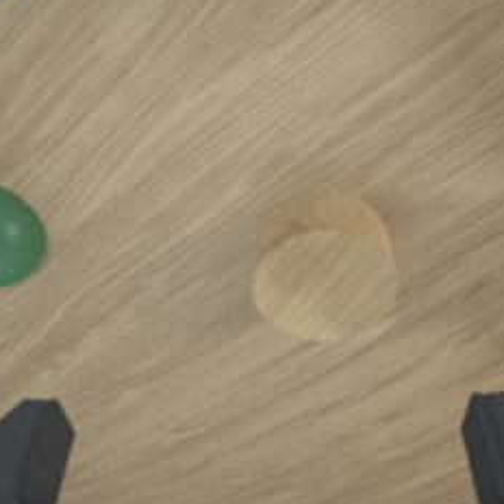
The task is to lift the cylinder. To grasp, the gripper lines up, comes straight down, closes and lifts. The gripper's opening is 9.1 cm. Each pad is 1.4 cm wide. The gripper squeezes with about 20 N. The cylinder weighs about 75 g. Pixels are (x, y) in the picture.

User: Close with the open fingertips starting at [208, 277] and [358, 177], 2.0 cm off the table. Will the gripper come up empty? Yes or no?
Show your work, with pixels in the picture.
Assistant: Way in: clear.
The fingers overlap it by 1.3 cm from their tips.
They only catch its edge, so the first finger pushes it aside.
Answer: Yes
